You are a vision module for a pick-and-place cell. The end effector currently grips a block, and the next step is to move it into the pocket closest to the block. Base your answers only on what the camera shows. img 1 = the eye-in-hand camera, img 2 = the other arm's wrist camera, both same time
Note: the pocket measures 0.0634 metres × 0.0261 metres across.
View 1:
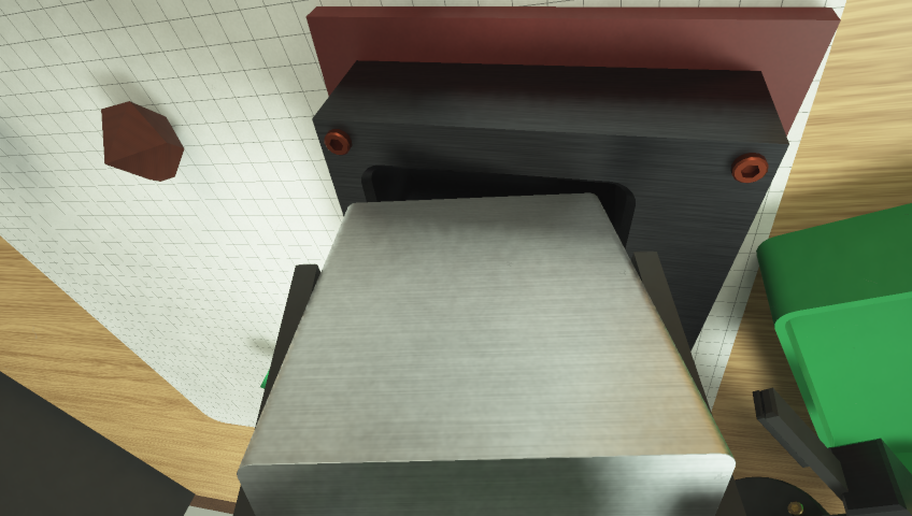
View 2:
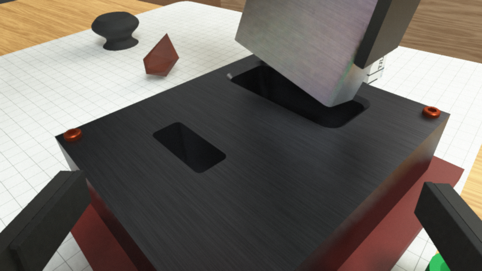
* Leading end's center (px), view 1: (473, 238)
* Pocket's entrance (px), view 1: (491, 220)
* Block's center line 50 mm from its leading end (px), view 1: (479, 398)
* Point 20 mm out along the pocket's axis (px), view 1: (476, 278)
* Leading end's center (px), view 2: (290, 67)
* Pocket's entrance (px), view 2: (292, 88)
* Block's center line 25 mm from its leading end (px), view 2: (313, 13)
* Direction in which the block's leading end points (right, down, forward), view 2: [-0.29, 0.76, 0.58]
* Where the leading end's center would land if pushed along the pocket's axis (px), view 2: (289, 84)
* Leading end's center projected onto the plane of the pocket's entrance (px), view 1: (479, 213)
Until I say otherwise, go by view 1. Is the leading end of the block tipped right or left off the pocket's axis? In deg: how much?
Left, 9°
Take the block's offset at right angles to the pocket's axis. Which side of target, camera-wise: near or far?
Near.
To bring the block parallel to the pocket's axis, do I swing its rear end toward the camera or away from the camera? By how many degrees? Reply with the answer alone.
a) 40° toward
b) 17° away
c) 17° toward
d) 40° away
b
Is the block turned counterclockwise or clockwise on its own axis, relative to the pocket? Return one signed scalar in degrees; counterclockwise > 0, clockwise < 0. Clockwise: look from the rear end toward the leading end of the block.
0
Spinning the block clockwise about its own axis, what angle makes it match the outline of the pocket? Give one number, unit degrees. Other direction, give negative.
0
